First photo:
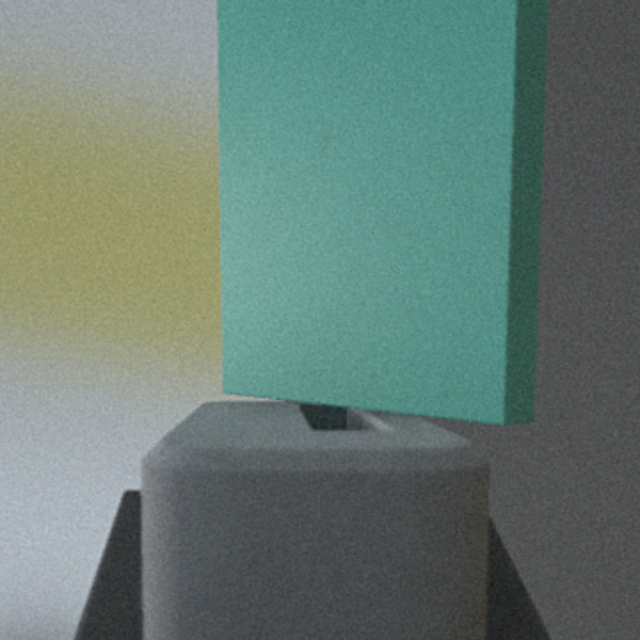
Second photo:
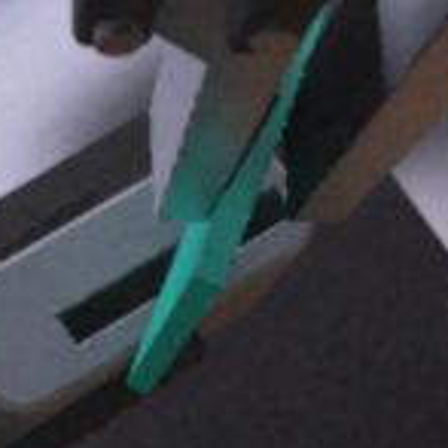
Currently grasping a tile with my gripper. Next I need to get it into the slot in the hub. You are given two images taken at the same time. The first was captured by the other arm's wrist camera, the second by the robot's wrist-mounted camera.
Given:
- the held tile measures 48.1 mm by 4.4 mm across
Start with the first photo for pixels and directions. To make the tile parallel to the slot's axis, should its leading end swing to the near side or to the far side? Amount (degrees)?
near side, 2°
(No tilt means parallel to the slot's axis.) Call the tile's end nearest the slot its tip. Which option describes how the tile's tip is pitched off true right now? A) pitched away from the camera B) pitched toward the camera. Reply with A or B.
A
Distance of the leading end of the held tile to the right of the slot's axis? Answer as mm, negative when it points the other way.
2.2
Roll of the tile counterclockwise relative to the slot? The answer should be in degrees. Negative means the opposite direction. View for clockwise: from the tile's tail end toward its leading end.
36
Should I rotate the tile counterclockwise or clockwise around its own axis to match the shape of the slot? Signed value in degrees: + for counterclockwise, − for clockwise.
-36
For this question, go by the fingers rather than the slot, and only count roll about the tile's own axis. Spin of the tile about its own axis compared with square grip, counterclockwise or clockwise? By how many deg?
clockwise, 23°
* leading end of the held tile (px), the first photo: (354, 405)
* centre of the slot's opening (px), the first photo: (334, 412)
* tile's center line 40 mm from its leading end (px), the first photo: (356, 37)
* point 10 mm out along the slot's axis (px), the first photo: (335, 325)
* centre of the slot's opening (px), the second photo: (178, 263)
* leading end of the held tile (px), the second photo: (180, 274)
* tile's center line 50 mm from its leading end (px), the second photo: (241, 168)
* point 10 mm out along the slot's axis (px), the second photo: (189, 245)
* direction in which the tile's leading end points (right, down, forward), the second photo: [0.01, 0.23, 0.97]
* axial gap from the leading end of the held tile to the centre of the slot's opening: 0.9 mm
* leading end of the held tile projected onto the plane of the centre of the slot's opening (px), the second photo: (179, 276)
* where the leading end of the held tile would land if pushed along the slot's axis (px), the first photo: (354, 413)
